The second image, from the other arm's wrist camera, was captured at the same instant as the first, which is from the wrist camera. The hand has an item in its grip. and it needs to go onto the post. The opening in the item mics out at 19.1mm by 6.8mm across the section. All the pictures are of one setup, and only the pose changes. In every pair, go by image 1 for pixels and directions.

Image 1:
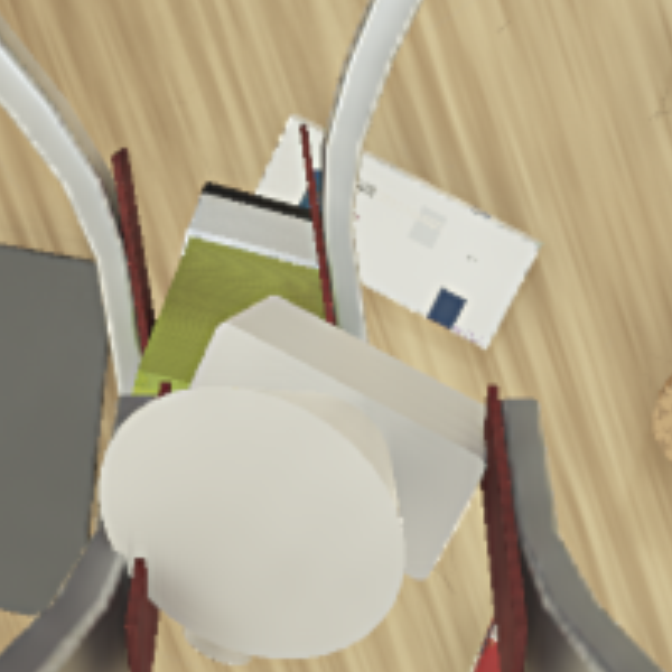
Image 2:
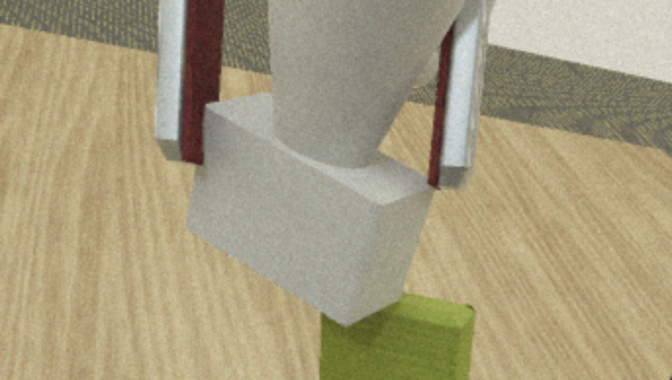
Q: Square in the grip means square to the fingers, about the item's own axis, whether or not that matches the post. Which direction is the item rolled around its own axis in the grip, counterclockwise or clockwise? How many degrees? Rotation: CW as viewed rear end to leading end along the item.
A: 25.0° clockwise

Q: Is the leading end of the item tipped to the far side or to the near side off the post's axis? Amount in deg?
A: 3.6° to the far side

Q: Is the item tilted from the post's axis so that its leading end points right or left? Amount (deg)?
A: 13.8° right

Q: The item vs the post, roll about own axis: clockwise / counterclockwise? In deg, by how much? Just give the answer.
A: 10.1° clockwise

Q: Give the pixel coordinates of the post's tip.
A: (226, 426)

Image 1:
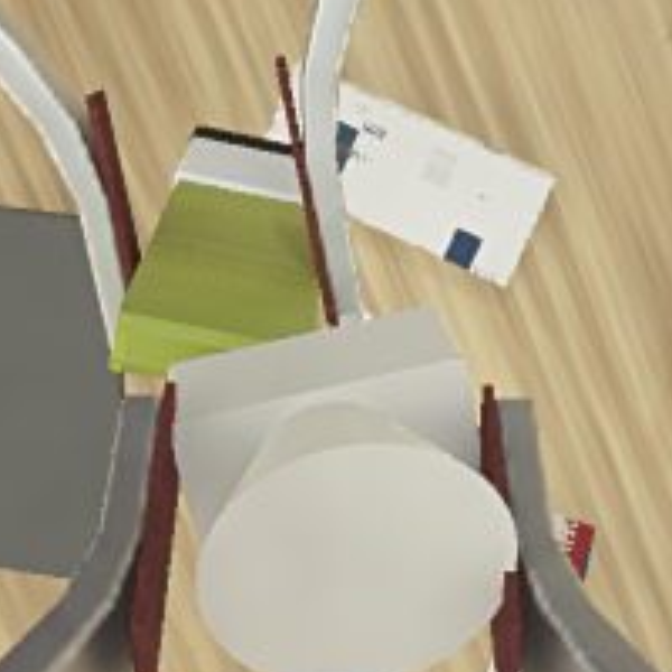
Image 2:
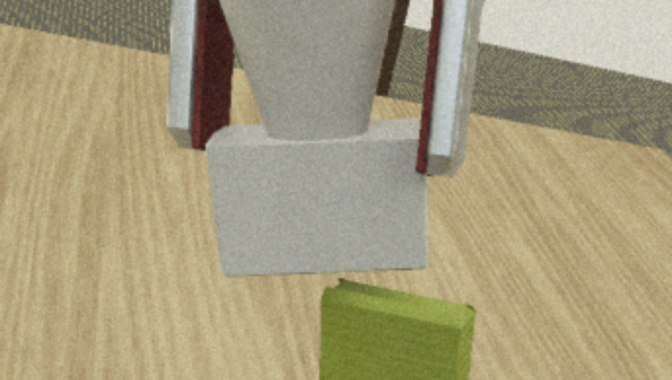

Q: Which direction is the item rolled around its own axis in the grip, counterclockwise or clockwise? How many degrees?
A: 12.4° counterclockwise

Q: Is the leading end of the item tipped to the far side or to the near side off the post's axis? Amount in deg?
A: 0.5° to the near side

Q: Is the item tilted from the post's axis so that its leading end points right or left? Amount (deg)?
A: 5.6° left

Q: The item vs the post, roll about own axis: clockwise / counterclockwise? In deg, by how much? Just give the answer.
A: 23.6° counterclockwise

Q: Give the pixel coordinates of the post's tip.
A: (211, 363)

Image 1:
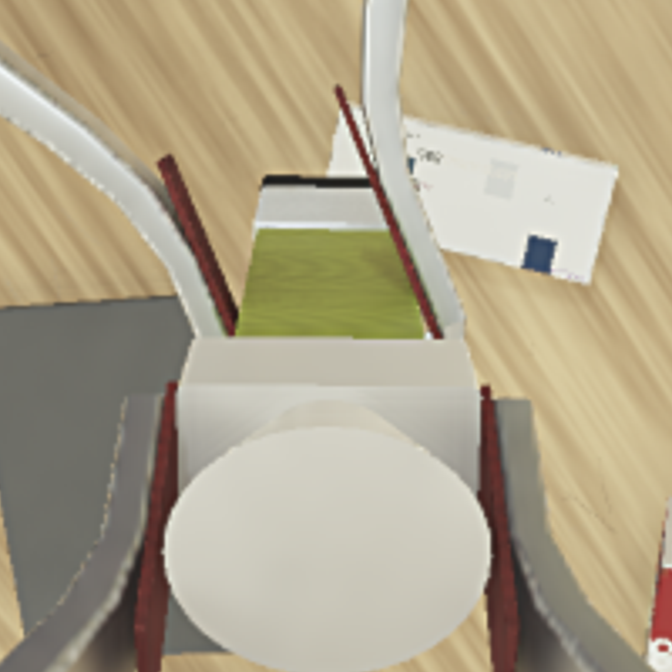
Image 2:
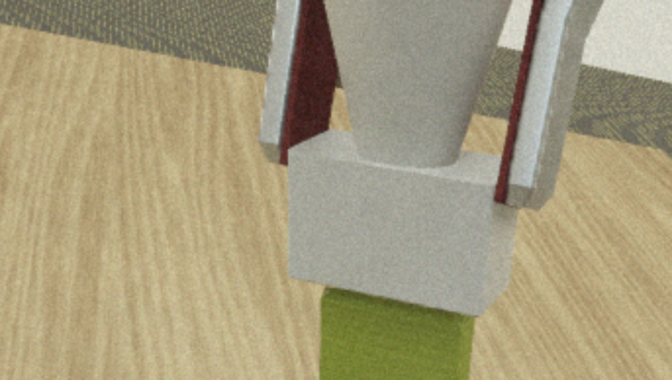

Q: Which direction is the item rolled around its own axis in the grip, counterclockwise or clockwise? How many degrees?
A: 0.0°

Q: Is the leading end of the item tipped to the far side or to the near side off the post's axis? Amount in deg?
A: 0.0°

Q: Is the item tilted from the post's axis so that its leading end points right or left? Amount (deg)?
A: 0.0°

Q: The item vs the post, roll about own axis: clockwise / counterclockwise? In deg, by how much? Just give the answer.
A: 0.0°

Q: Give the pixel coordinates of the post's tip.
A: (329, 394)

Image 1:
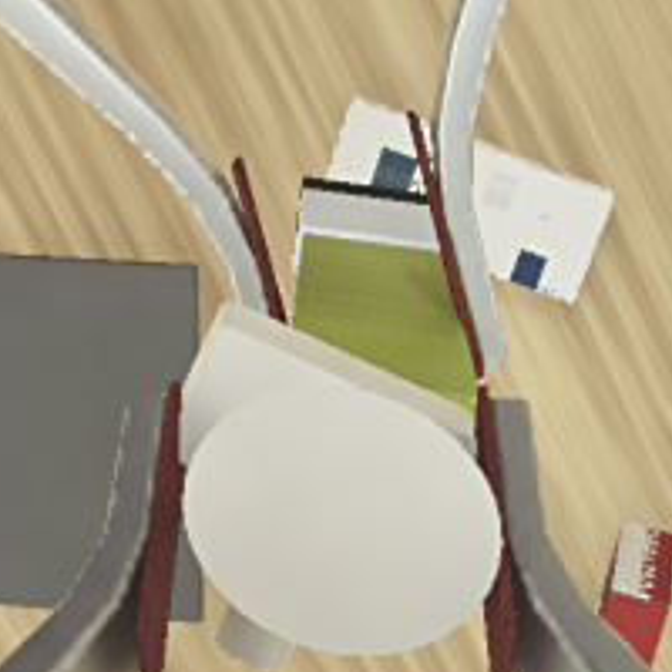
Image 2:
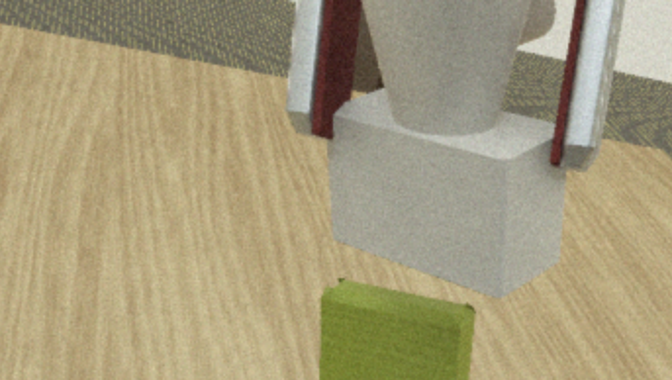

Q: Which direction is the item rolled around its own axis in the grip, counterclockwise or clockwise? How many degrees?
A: 25.0° clockwise

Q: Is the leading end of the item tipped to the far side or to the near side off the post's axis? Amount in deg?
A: 6.1° to the far side

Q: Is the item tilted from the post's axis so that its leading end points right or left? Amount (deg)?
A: 3.0° left

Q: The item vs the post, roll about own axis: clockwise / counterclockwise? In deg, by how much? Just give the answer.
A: 17.9° clockwise

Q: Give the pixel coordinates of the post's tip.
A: (382, 415)

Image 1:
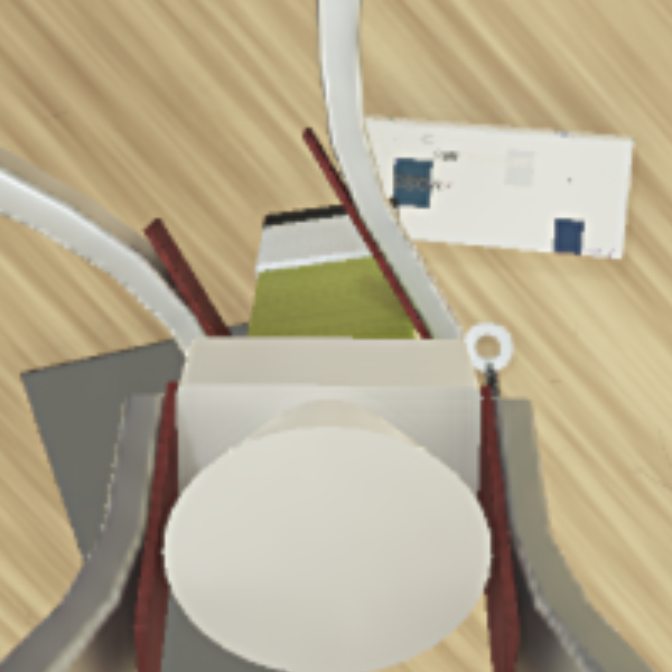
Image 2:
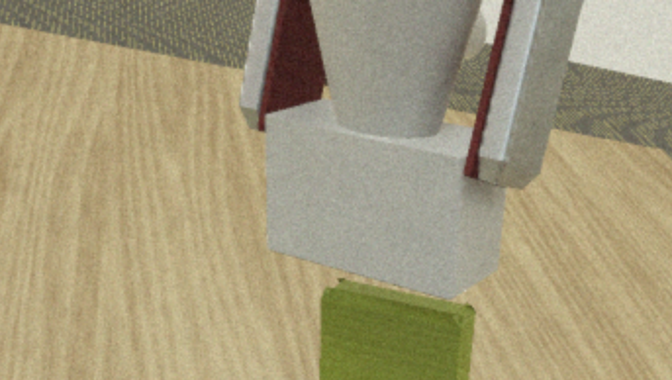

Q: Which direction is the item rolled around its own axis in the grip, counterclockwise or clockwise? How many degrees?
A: 0.0°

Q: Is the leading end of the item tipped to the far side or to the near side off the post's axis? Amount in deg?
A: 0.0°

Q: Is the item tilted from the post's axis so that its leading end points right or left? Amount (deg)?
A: 0.0°

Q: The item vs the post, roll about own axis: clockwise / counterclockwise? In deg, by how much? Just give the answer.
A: 8.7° clockwise

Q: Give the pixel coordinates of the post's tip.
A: (332, 432)
